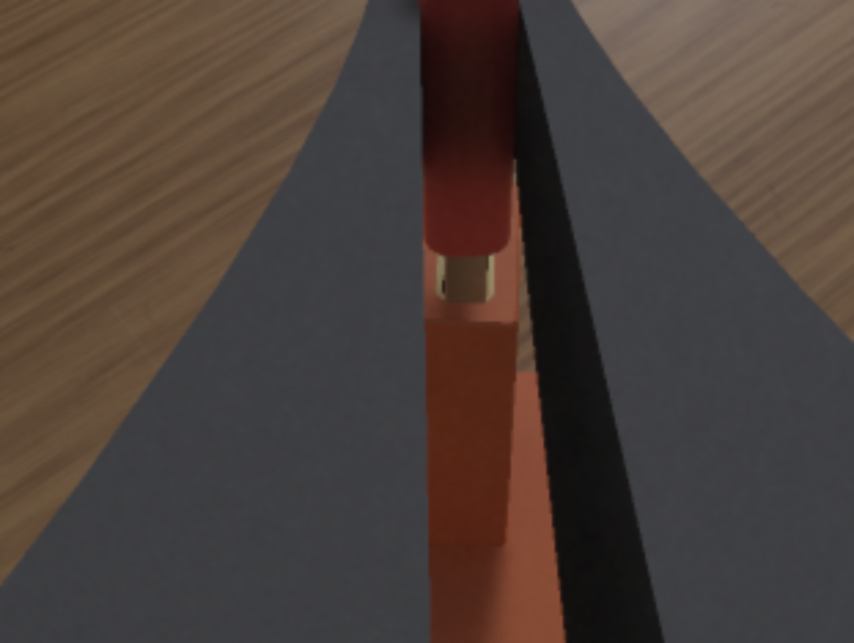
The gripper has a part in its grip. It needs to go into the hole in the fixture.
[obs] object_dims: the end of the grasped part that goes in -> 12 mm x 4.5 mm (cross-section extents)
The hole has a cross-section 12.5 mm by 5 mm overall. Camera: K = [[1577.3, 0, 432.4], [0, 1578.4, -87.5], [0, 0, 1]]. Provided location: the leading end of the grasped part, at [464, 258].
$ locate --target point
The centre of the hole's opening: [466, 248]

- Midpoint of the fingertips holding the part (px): [464, 43]
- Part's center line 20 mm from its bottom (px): [465, 142]
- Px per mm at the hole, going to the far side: 7.3
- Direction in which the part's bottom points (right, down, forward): [0.01, 0.74, 0.68]
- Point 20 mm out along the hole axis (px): [468, 135]
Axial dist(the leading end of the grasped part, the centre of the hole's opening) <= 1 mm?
No
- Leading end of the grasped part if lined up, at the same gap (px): [467, 230]
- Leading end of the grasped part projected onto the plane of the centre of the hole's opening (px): [463, 275]
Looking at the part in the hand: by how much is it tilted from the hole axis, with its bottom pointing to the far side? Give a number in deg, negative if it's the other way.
0
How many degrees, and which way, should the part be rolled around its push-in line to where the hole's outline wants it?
4° clockwise.
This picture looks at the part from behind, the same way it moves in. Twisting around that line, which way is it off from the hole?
Counterclockwise.
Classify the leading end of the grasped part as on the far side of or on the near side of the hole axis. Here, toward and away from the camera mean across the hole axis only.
Near side
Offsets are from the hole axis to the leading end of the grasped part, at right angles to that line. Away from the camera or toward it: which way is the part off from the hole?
toward
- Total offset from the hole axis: 3.6 mm
